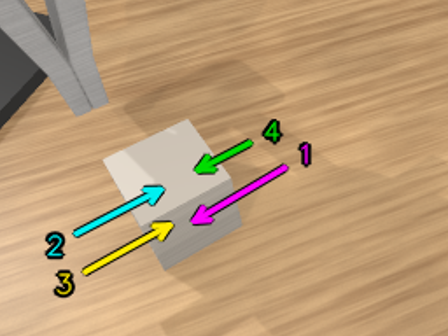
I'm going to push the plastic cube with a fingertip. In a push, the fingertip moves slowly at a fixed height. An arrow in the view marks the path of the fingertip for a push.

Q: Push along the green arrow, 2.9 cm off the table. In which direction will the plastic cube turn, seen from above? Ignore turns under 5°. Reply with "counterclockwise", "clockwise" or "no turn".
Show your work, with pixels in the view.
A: The push goes from [249, 143] to [198, 169].
In the view, it goes mostly left.
The center of mass is at [176, 194]. Projected to the push's height, it's at [171, 182].
The push's line passes through the center of mass.
Pushing left, through the center of mass, slides it with almost no turn.
Answer: no turn
